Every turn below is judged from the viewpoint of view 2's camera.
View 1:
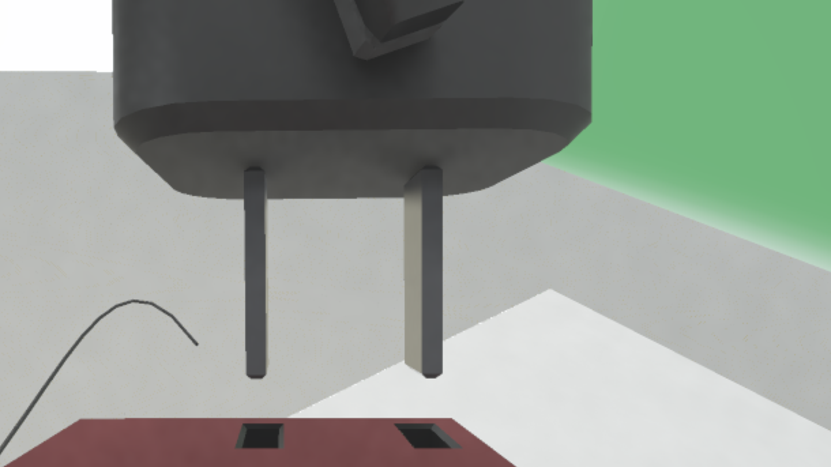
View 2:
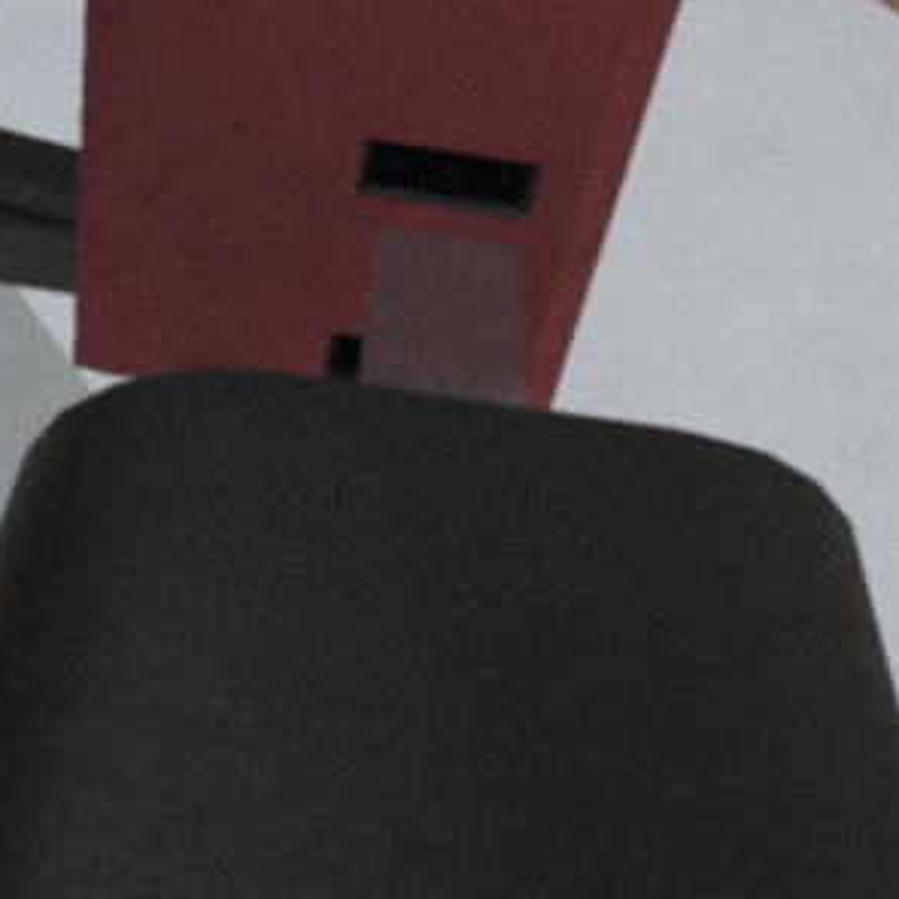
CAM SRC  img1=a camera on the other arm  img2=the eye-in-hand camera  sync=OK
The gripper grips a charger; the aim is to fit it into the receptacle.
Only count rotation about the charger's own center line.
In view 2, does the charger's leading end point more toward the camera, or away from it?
away
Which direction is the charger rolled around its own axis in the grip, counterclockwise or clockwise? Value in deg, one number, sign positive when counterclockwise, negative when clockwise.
-10
